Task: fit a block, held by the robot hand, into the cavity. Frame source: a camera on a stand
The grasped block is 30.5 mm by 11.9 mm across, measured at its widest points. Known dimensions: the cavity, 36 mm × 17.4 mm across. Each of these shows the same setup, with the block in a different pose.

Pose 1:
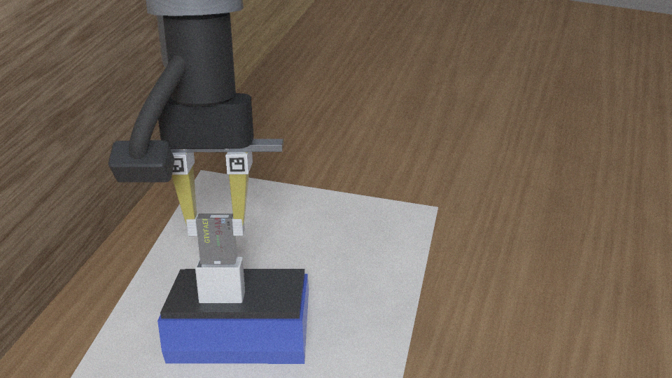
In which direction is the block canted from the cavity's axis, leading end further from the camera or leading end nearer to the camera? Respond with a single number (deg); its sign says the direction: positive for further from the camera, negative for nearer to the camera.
0
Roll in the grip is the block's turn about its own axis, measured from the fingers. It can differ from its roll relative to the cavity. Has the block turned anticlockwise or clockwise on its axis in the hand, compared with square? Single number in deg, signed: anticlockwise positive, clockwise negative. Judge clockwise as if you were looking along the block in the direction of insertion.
0
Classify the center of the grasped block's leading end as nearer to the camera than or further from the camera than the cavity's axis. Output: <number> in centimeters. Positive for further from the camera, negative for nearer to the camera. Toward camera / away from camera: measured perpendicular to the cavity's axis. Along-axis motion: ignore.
0.00
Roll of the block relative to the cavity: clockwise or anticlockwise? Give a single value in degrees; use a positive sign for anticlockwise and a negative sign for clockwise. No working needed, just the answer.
0
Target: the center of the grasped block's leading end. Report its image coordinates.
(219, 261)
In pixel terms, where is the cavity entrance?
(219, 262)
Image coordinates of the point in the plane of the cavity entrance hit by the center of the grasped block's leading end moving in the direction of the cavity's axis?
(219, 262)
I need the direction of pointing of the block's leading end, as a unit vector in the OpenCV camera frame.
[0.02, 0.92, 0.38]

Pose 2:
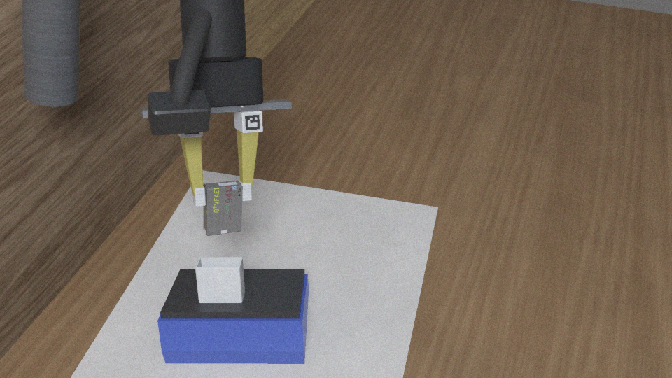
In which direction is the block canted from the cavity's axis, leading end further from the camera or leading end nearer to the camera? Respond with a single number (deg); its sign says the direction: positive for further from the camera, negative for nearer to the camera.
+1
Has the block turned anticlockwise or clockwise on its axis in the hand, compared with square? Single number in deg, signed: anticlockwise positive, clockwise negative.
+4
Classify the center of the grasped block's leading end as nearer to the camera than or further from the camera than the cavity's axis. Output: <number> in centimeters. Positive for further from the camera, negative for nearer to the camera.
+0.09
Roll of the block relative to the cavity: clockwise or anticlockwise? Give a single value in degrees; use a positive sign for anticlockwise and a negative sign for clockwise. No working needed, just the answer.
+27
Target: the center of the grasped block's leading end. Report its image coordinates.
(222, 231)
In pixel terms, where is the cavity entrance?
(219, 262)
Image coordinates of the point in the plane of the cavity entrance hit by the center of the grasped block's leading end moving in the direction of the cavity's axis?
(225, 261)
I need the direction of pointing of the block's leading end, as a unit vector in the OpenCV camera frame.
[-0.08, 0.92, 0.39]

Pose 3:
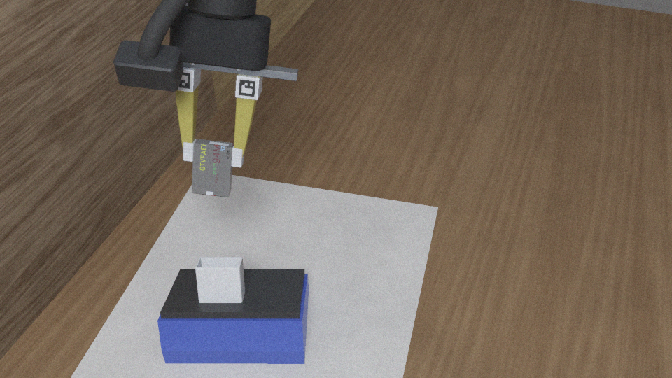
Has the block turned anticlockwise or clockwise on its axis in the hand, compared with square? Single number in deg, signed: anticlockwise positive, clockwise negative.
0
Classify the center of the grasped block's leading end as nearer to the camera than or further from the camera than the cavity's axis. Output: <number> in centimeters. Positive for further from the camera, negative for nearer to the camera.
-0.73
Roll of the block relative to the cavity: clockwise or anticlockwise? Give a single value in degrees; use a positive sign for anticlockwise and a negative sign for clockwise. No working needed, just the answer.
0
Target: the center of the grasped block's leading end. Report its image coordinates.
(211, 192)
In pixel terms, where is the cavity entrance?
(219, 262)
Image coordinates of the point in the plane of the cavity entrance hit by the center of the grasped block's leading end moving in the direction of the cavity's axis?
(218, 266)
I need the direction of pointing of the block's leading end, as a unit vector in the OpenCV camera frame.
[-0.12, 0.92, 0.38]

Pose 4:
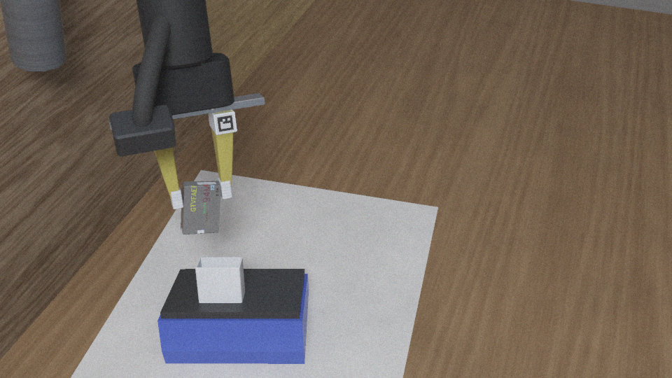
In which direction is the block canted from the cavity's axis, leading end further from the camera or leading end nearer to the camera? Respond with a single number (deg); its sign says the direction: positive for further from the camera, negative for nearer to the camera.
-1
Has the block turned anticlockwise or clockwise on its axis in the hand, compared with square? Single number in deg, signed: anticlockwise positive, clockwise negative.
0
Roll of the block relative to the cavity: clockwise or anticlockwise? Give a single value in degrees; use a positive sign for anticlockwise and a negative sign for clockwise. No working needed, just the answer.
+22
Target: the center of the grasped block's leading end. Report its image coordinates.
(199, 231)
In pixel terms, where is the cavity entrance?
(219, 262)
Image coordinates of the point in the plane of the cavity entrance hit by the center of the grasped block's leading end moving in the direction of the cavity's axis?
(202, 263)
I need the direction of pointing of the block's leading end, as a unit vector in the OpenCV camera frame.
[-0.10, 0.93, 0.34]

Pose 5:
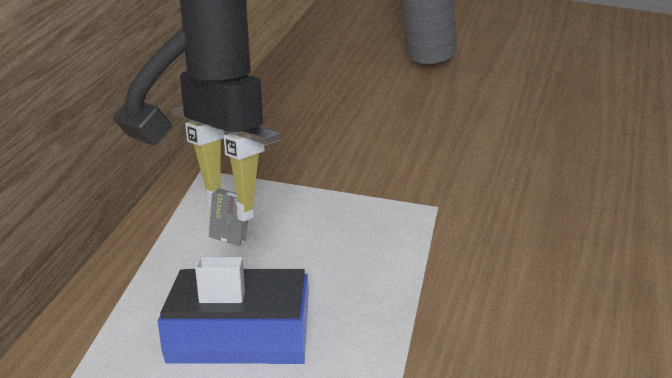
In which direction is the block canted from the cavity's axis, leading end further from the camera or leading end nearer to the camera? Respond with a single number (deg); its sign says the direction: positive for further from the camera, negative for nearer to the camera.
+2
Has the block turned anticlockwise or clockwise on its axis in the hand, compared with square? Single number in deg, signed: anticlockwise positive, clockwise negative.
+24
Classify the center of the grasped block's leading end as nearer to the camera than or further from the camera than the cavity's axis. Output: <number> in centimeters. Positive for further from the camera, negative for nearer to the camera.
+0.87
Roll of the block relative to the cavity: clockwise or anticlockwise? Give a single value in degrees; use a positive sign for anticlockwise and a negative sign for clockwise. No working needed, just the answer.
-18
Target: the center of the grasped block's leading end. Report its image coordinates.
(227, 239)
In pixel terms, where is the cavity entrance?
(219, 262)
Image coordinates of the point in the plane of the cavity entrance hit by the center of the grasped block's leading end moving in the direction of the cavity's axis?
(228, 256)
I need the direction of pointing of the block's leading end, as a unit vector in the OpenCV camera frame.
[-0.14, 0.91, 0.39]

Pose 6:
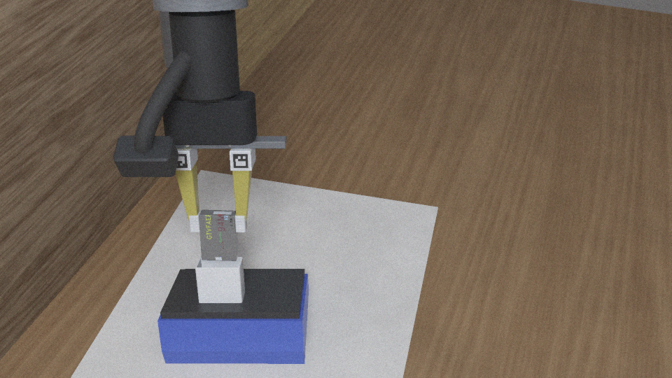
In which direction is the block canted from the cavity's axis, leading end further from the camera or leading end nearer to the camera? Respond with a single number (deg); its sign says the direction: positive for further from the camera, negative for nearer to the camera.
+1
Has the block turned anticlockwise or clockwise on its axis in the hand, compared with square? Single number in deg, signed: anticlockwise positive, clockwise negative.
0
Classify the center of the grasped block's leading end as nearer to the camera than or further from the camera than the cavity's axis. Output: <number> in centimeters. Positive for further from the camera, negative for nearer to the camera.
+0.43
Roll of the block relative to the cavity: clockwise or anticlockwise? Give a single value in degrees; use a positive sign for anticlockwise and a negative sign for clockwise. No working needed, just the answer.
0
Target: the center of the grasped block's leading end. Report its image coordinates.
(220, 257)
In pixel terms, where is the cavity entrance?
(219, 262)
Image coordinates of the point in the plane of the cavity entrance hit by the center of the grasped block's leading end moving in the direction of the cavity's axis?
(220, 259)
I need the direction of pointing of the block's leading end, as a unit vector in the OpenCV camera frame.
[-0.02, 0.92, 0.39]

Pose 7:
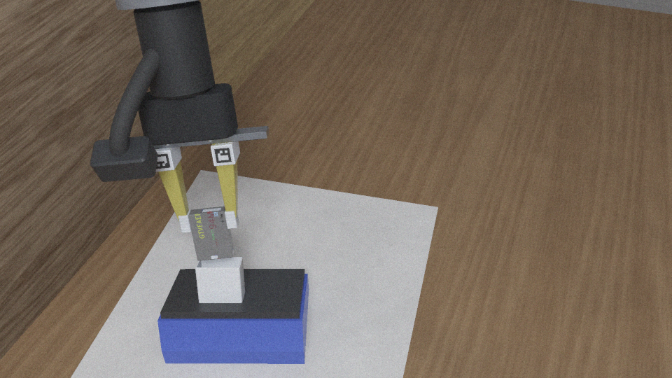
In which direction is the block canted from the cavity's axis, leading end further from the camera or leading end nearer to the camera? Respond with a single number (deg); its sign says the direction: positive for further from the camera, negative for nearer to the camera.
-1
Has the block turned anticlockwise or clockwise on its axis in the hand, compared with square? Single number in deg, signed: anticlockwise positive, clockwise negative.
+3
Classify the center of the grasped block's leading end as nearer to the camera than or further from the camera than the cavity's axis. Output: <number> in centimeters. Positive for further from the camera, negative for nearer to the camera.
-0.41
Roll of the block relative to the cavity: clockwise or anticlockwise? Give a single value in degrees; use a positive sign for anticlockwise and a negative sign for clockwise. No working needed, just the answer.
+3
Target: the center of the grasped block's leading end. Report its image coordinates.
(216, 256)
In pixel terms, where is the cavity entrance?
(219, 262)
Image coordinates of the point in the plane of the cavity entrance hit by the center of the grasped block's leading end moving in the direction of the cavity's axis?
(216, 264)
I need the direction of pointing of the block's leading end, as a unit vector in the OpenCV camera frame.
[0.11, 0.92, 0.38]

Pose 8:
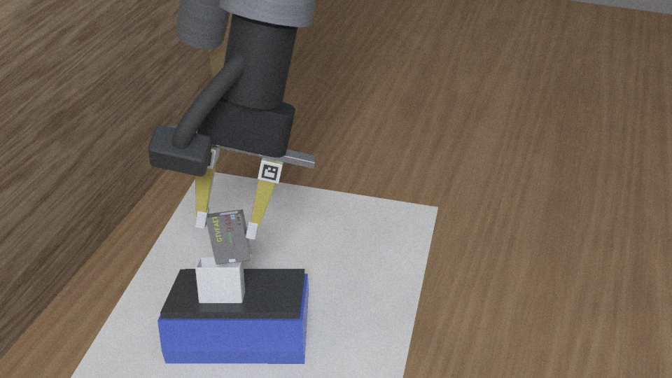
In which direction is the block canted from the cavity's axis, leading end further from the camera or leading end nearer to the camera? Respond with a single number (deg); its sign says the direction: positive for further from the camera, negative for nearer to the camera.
-5
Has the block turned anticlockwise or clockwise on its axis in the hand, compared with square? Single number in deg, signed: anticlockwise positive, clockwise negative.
-1
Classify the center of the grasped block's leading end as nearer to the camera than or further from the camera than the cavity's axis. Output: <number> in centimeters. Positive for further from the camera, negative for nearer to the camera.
-0.30
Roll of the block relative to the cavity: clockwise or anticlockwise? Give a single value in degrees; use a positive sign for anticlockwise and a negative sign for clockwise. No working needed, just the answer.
0
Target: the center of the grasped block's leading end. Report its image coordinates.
(234, 260)
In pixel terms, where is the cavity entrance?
(219, 262)
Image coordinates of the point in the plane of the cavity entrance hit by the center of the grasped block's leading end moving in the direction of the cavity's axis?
(234, 262)
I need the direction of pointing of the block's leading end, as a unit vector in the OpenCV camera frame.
[0.15, 0.94, 0.31]
